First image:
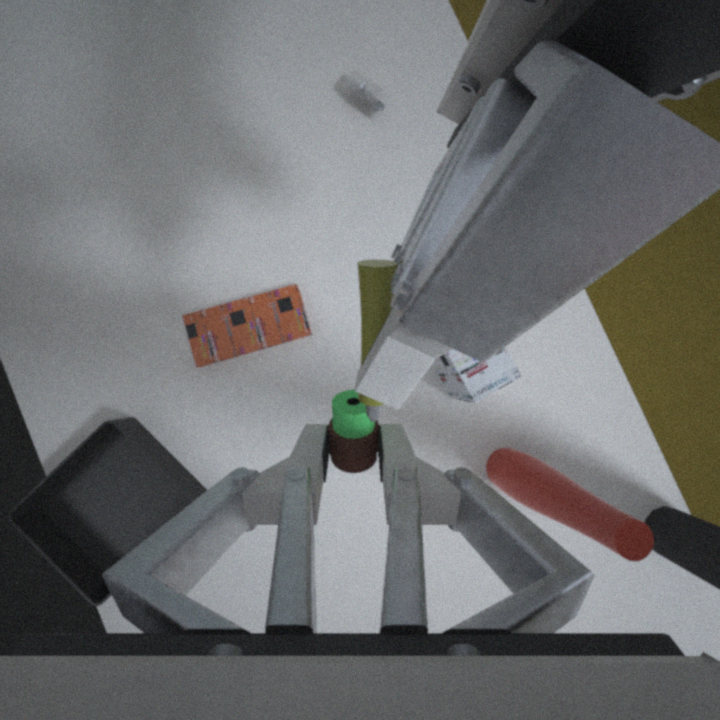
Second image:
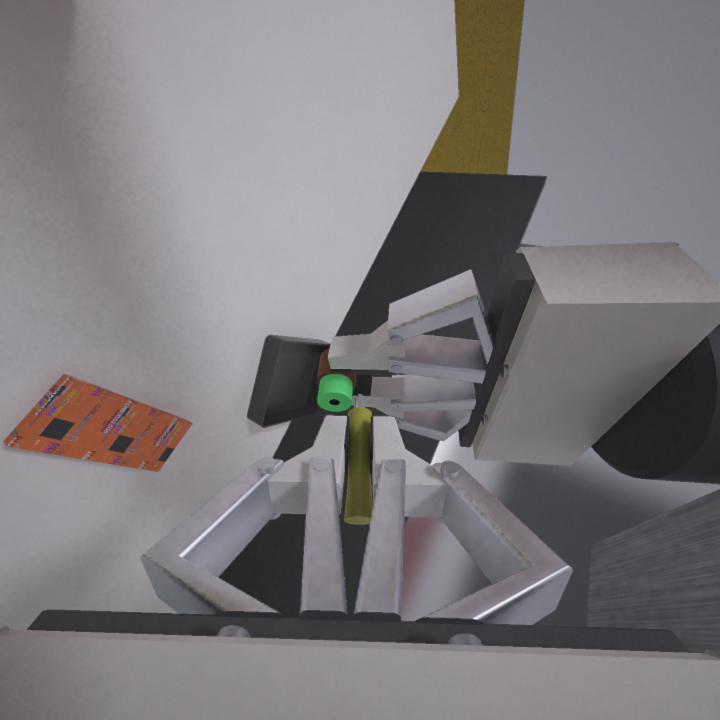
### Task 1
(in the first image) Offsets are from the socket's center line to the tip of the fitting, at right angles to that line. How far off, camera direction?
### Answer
11.3 mm too close to the camera.
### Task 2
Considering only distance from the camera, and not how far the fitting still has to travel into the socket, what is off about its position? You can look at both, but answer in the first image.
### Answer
It is too close to the camera
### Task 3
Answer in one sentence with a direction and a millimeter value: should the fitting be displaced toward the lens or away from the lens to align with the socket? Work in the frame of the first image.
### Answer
It should be displaced 11.3 mm away from the lens.
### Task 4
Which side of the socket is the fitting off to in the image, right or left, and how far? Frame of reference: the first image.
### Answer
Right, 6.3 mm
